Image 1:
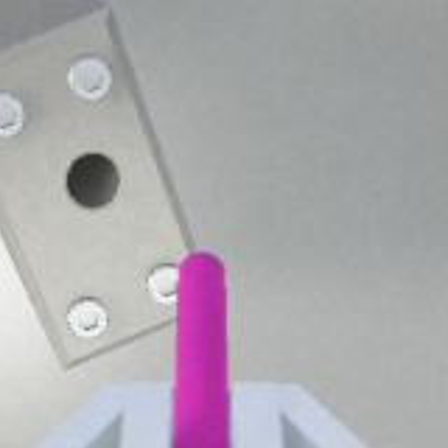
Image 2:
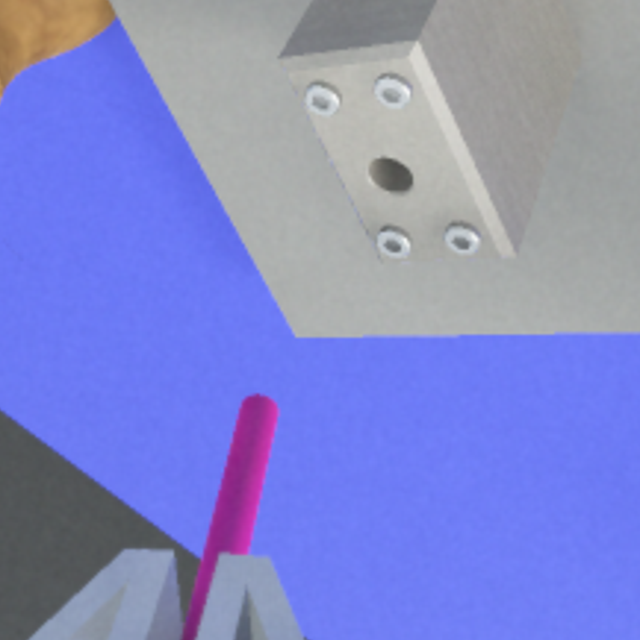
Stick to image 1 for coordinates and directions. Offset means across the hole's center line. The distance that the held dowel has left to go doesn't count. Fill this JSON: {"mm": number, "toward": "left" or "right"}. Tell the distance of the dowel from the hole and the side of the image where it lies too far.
{"mm": 2.7, "toward": "right"}

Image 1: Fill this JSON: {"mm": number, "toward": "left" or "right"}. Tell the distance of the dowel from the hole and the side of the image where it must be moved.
{"mm": 2.7, "toward": "left"}

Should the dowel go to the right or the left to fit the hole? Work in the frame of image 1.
It should go to the left.

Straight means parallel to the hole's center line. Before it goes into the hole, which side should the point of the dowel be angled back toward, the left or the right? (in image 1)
It should be angled back toward the left.

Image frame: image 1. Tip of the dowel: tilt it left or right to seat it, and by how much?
Left by 14°

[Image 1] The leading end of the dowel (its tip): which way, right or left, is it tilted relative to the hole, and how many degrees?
Right, 14°

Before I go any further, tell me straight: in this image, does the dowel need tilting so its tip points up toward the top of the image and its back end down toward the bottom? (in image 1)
No
